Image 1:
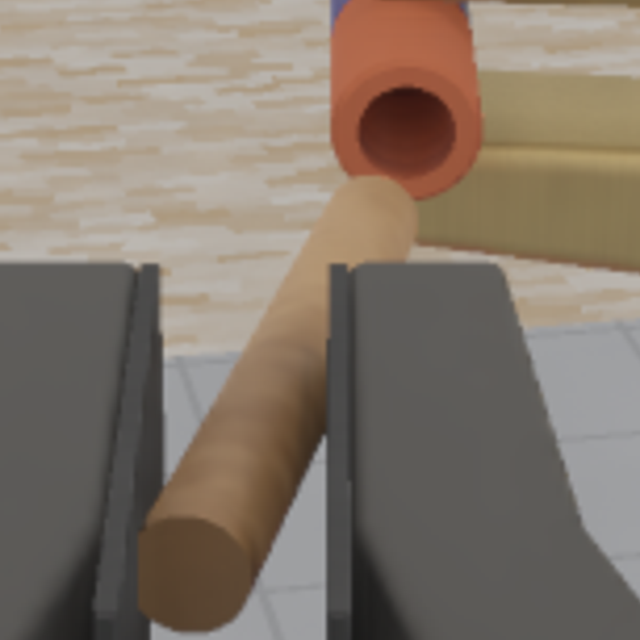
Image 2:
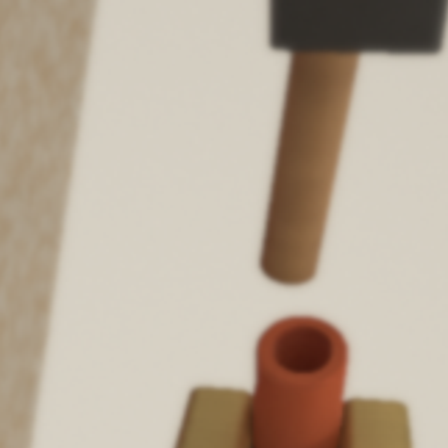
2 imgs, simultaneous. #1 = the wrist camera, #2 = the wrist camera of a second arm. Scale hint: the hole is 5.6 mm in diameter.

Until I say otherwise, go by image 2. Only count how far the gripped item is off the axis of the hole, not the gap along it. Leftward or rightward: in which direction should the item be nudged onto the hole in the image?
Rightward
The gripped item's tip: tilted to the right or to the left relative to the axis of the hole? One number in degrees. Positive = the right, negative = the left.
-5
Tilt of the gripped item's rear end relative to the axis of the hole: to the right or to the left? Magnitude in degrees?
right, 5 degrees
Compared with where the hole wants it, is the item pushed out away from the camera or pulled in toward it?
Pushed out
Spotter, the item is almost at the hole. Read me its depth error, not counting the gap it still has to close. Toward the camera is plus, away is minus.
-2.1 mm
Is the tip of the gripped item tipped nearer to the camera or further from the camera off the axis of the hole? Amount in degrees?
nearer, 9 degrees
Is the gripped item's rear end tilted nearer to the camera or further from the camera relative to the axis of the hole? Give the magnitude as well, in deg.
further, 9 degrees
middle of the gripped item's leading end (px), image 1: (371, 220)
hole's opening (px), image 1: (406, 133)
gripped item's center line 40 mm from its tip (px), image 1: (232, 490)
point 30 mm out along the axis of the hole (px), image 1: (419, 350)
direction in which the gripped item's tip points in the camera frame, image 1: [0.14, -0.34, 0.93]
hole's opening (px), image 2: (302, 349)
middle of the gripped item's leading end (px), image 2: (288, 266)
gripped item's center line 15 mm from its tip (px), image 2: (314, 116)
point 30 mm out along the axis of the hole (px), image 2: (323, 92)
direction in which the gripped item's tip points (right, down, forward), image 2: [-0.08, 0.64, 0.76]
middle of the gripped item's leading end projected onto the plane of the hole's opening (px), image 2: (284, 330)
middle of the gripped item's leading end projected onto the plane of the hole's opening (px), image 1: (370, 162)
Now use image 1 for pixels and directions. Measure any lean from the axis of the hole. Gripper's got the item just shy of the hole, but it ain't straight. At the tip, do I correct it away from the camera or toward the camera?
Toward
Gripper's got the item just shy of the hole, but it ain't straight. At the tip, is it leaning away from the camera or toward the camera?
Away
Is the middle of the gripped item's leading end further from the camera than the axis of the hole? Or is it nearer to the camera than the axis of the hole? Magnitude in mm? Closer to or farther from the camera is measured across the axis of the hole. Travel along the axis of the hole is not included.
further, 1.7 mm
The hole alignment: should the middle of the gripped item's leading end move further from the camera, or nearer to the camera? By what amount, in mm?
nearer, 1.7 mm
